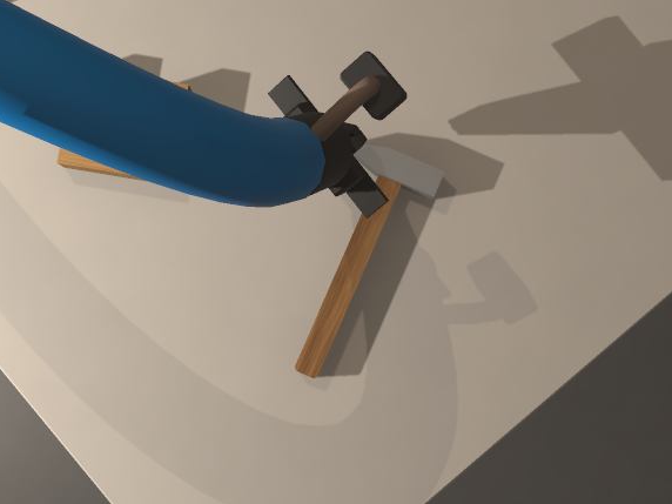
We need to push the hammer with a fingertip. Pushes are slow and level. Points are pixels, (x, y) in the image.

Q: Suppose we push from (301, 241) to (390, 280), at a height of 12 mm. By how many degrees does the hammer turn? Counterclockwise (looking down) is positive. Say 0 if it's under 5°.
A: 33

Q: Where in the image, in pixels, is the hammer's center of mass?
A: (392, 181)

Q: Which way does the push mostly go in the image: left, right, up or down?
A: right
